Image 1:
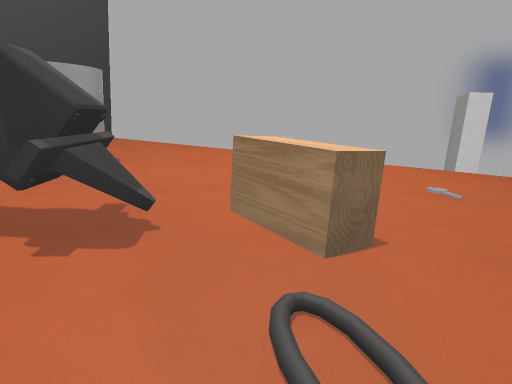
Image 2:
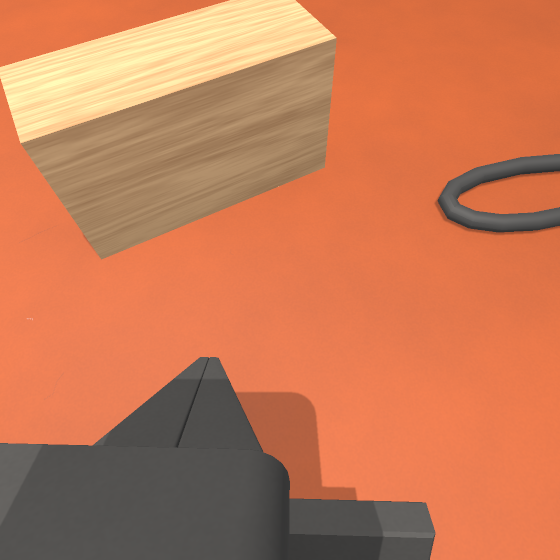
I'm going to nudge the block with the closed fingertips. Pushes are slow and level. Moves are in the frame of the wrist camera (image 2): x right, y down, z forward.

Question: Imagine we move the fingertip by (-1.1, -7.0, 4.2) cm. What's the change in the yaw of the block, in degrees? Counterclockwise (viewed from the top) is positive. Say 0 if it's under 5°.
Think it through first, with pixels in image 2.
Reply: The push goes from (210, 366) to (199, 154).
In image 2, it goes mostly up.
The center of mass is at (188, 126). Projected to the push's height, it's at (195, 153).
The push's line passes through the center of mass.
Pushing up, through the center of mass, slides it with almost no turn.
Answer: 0
